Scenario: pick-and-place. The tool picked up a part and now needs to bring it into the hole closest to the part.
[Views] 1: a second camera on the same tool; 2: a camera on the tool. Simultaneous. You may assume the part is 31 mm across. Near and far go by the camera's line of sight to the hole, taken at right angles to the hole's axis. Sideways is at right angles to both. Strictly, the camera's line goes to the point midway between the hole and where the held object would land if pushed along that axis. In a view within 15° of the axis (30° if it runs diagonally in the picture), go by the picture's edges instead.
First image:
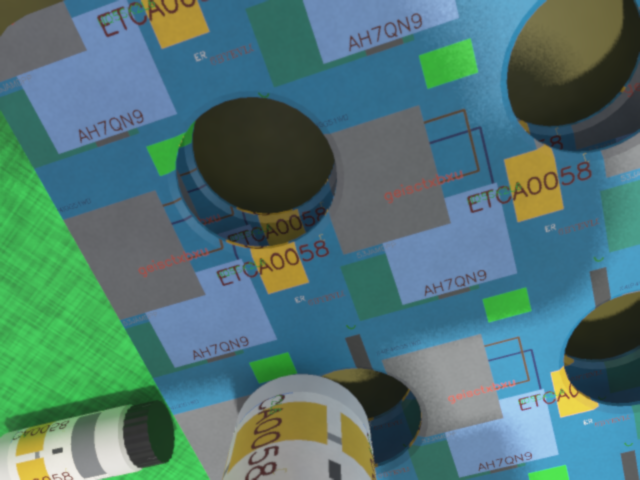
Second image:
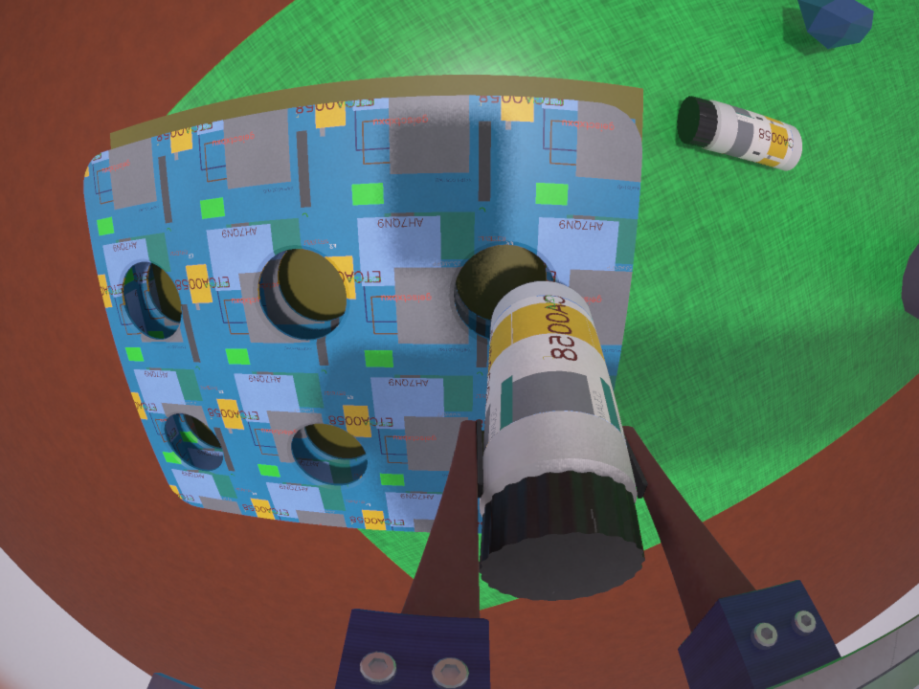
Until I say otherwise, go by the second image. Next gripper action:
Swing the part's rear end 8° right and 9° to the near side, pivoting on its leading end. Move the part 8.0 mm left and 10.2 mm to the near side. Then guide it straight in.
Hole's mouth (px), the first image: [355, 424]
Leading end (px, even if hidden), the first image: [302, 431]
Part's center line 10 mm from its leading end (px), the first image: [301, 455]
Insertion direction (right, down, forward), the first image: [0.01, -0.45, 0.89]
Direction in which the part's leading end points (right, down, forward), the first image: [0.00, -0.26, 0.96]
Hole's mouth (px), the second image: [505, 295]
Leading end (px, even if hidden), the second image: [541, 322]
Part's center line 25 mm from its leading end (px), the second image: [547, 374]
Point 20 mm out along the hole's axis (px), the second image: [511, 319]
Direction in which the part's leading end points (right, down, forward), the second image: [0.09, -0.58, 0.81]
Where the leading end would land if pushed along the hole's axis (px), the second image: [538, 316]
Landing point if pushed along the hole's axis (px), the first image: [303, 415]
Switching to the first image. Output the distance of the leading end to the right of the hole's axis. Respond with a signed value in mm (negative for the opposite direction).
-12.5
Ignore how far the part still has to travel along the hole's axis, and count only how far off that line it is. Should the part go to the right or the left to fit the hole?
It should go to the right.
